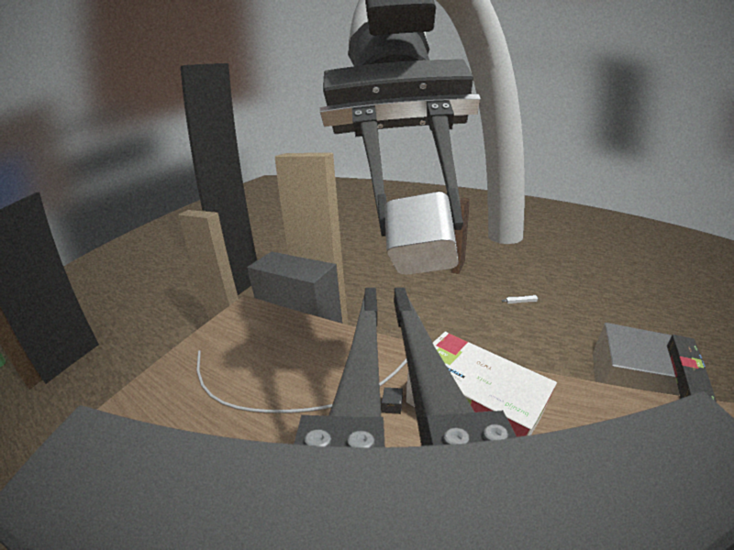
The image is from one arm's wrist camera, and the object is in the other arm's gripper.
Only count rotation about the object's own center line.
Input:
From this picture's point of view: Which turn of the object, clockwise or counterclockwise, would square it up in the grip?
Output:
Clockwise

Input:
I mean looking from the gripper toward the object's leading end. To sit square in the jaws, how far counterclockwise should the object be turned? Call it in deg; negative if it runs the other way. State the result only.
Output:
12

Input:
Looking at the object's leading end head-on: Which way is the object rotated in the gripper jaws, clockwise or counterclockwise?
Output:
Counterclockwise
